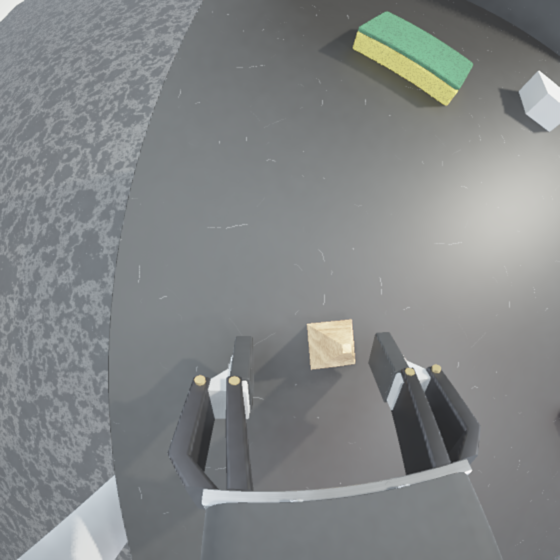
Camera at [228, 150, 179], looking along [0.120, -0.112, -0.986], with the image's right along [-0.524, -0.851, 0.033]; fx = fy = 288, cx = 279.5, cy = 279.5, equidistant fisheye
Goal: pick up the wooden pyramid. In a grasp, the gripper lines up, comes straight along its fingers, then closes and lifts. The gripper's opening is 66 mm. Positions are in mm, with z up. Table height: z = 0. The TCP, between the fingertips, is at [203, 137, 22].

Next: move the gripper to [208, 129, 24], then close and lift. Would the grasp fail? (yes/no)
no
